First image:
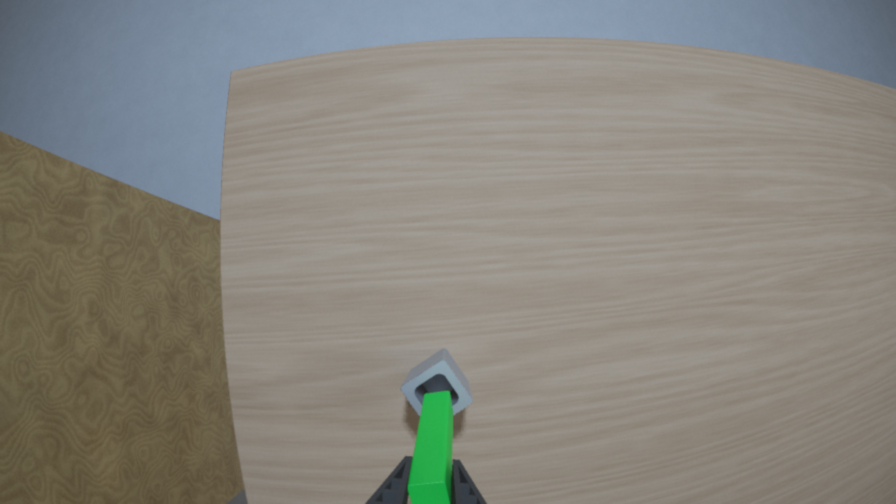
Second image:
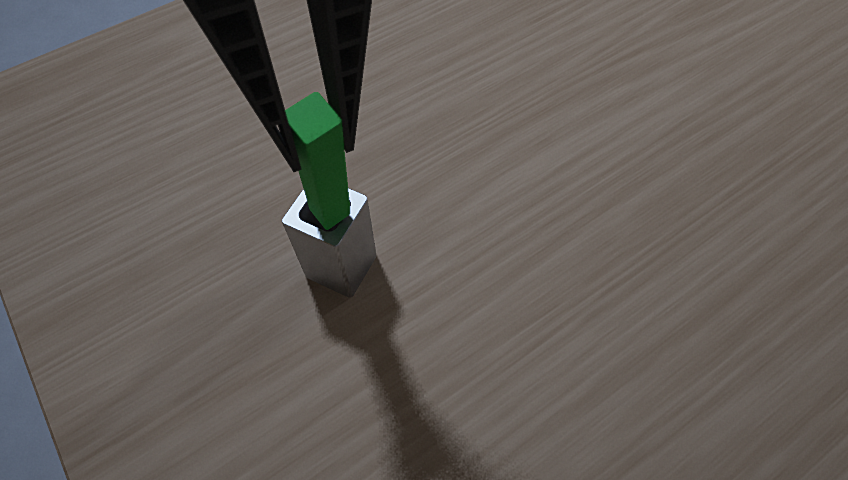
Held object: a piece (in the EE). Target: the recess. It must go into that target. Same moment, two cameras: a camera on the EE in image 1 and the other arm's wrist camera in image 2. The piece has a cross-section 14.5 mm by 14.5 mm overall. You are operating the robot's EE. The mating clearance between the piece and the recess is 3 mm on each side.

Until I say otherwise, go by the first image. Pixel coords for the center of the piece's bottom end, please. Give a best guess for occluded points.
[438, 403]
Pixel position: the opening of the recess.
[436, 395]
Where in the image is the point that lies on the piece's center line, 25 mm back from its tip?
[436, 424]
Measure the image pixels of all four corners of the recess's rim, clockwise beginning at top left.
[411, 390], [441, 370], [461, 399], [431, 419]
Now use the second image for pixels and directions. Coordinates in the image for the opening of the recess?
[324, 209]
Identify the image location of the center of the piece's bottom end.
[330, 210]
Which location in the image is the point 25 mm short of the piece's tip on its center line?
[326, 189]
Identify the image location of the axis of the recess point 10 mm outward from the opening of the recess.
[321, 197]
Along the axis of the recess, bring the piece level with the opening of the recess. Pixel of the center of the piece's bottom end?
[331, 214]
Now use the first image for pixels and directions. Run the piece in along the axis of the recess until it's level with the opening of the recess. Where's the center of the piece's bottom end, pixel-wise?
[438, 402]
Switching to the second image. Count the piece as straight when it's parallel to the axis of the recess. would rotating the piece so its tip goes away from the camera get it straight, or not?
no
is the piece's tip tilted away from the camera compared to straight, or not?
yes
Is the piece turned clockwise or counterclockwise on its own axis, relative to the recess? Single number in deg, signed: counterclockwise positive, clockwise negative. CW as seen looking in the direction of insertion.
-24
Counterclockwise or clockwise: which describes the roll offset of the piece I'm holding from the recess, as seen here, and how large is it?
Clockwise, 24°.
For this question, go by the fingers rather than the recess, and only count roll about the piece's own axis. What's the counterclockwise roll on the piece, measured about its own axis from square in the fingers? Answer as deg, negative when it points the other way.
14
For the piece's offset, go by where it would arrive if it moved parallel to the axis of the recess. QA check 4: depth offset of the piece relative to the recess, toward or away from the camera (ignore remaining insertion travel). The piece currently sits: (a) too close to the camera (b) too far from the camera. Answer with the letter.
a
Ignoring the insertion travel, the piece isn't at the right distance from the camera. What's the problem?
It's too close to the camera.
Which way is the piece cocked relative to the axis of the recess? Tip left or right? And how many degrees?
1 degree left
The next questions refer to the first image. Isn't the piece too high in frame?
No
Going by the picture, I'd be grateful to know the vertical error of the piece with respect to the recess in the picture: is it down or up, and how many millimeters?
Down, 4.2 mm
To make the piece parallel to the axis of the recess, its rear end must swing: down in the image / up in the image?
Up
